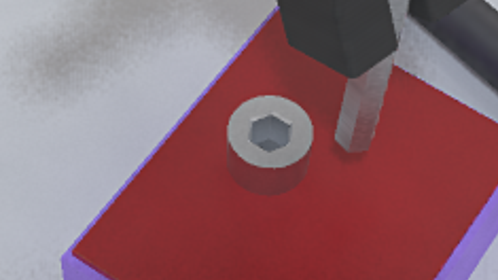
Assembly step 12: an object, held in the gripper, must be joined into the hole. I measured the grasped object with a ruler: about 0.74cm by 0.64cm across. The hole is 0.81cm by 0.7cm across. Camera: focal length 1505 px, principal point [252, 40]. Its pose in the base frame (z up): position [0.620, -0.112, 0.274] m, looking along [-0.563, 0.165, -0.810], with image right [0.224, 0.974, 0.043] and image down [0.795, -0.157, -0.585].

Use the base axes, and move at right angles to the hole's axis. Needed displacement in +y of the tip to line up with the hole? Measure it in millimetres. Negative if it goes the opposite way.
-13.7
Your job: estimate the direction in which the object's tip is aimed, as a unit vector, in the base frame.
[-0.01, -0.03, -1.00]
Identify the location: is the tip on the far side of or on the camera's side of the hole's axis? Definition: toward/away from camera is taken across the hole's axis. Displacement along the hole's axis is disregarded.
camera's side
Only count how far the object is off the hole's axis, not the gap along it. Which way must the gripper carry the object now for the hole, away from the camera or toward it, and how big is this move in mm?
Away from the camera, 1.5 mm.
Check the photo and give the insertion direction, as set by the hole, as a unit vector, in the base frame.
[0.00, 0.00, -1.00]
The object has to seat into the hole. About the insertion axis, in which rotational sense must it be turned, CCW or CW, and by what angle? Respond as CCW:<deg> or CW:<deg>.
CCW:15
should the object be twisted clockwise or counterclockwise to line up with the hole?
counterclockwise
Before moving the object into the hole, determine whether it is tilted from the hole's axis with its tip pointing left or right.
left
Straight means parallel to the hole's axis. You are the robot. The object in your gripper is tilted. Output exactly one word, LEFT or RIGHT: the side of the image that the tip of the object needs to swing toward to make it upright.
RIGHT
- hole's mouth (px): [270, 131]
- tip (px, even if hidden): [354, 137]
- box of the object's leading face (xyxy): [337, 123, 370, 151]
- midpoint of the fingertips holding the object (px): [382, 19]
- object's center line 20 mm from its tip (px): [369, 75]
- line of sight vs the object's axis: 33°
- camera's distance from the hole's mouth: 27.7 cm
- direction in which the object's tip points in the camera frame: [-0.08, 0.58, 0.81]
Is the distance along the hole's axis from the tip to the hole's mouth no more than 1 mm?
no
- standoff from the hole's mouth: 4.2 mm
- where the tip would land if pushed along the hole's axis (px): [351, 150]
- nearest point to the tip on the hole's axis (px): [271, 118]
